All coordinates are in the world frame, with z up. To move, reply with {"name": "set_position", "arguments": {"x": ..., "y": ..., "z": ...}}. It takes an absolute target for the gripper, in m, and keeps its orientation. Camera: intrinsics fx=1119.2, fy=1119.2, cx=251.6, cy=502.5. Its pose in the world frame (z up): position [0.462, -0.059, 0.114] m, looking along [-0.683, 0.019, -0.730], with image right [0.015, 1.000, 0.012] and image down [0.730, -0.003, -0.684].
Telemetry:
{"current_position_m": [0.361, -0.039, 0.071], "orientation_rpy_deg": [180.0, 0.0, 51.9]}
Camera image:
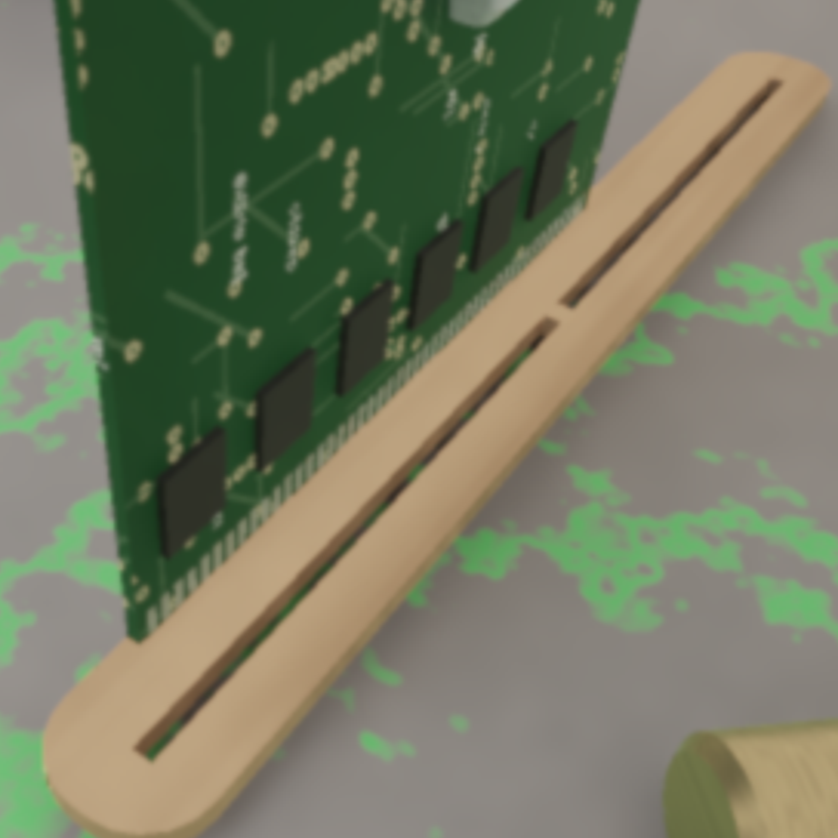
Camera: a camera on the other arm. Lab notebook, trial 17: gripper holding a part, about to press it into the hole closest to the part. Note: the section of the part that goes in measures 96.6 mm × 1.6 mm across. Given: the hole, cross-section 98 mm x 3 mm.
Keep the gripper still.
{"name": "set_position", "arguments": {"x": 0.361, "y": -0.039, "z": 0.071}}
